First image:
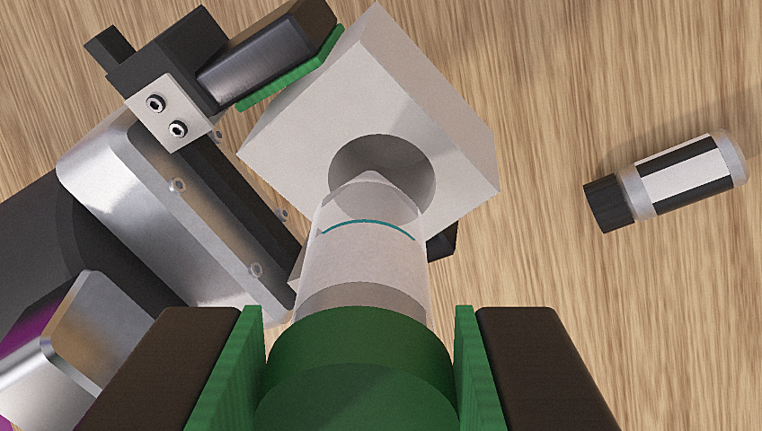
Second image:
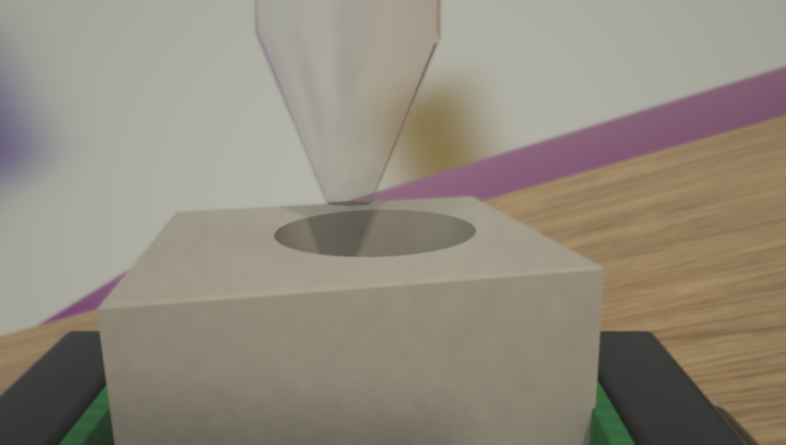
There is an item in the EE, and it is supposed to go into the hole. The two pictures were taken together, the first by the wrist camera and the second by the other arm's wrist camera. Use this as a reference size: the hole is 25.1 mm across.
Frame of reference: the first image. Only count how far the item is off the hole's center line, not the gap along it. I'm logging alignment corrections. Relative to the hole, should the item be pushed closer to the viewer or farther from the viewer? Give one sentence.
It should be pushed farther from the viewer.

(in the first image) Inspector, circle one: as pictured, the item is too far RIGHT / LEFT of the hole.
Left

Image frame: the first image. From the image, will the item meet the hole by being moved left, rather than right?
No

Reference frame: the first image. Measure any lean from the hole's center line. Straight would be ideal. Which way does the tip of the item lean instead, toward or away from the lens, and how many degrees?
Away from the lens, 2.4°

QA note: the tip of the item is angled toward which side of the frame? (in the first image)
Left
